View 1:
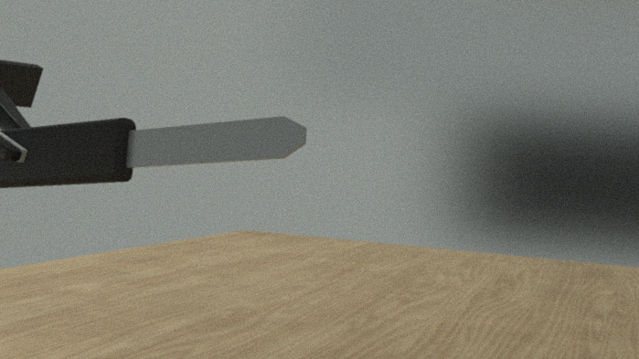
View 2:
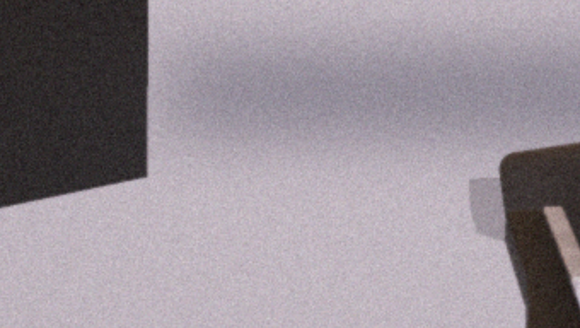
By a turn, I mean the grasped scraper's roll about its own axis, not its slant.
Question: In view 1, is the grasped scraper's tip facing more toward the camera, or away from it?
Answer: toward
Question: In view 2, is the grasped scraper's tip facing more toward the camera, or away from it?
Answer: away
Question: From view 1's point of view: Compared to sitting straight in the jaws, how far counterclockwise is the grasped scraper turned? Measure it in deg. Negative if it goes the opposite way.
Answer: -6
